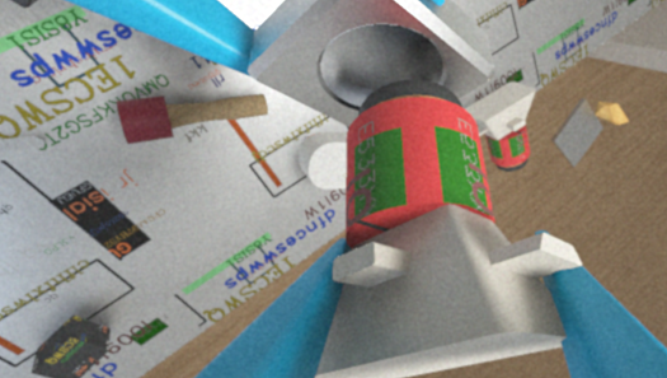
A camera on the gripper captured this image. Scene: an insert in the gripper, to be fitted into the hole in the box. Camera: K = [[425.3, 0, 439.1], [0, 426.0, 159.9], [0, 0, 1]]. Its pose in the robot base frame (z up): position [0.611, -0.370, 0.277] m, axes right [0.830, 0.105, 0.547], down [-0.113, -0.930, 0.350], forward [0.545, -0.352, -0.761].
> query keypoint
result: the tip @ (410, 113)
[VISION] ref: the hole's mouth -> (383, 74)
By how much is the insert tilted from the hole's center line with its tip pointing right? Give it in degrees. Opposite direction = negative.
0
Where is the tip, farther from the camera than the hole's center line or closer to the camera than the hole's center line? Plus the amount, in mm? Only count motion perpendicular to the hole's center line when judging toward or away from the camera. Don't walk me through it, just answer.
farther, 10.7 mm
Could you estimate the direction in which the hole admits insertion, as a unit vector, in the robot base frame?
[0.29, 0.60, -0.74]
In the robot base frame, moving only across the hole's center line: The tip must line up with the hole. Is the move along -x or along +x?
-x
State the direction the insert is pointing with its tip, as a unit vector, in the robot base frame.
[0.29, 0.60, -0.74]
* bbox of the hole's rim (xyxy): [320, 27, 443, 111]
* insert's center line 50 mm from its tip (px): (426, 290)
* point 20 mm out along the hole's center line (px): (386, 136)
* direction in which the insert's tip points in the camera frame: [-0.10, -0.85, 0.51]
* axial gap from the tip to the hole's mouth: 5.3 mm
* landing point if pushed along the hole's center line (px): (409, 98)
